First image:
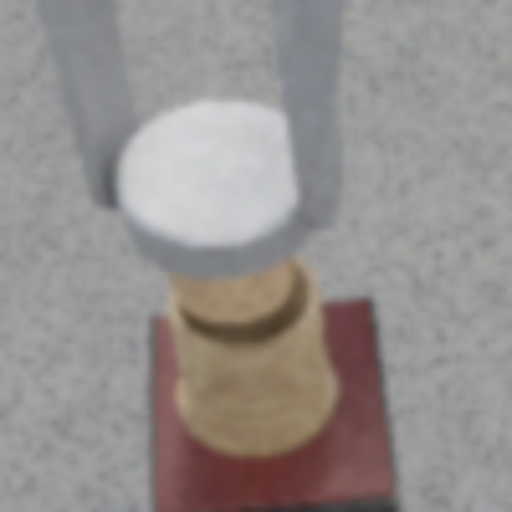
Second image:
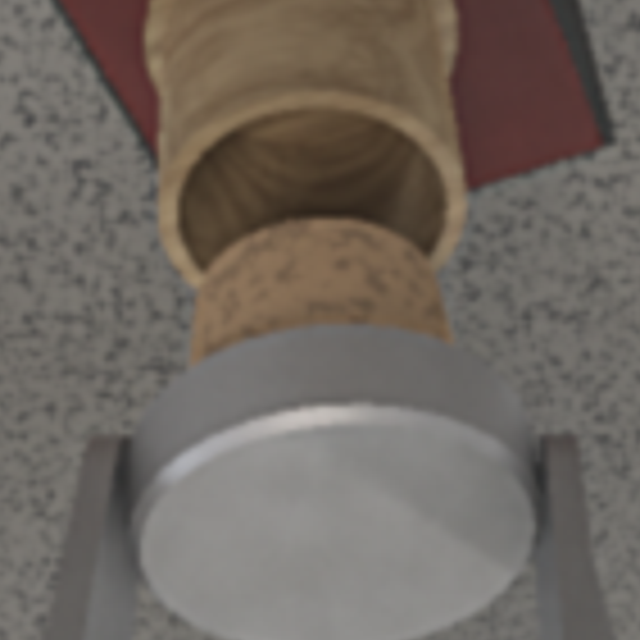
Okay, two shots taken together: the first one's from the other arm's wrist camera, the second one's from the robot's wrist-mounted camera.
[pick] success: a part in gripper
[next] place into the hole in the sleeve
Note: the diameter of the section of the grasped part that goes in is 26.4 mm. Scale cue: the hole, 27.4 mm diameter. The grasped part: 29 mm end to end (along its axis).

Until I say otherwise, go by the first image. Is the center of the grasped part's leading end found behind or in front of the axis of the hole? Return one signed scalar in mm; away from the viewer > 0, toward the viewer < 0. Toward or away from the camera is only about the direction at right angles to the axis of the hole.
-3.5
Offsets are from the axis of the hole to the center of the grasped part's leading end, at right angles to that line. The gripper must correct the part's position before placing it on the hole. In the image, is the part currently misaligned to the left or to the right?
To the left
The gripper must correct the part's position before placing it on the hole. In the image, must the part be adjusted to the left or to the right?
To the right
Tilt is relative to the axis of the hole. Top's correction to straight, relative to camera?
3° away from the camera.
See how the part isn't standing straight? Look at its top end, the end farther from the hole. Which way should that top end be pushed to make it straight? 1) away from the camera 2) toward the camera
1
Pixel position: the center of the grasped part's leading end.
(233, 276)
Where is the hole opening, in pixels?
(243, 296)
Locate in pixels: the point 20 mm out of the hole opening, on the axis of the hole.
(233, 222)
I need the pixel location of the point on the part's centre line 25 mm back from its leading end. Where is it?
(218, 182)
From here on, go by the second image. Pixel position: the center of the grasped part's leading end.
(317, 306)
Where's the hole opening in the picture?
(312, 214)
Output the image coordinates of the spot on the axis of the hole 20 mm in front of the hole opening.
(321, 360)
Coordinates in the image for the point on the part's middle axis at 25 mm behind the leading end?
(335, 514)
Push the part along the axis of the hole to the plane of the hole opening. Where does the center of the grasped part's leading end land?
(313, 243)
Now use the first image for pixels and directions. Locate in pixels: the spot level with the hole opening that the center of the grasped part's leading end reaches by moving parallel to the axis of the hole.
(237, 309)
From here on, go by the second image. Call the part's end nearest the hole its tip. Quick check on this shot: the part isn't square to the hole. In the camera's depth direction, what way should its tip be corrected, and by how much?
Away from the camera, 3°
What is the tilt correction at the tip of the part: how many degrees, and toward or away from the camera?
3° away from the camera
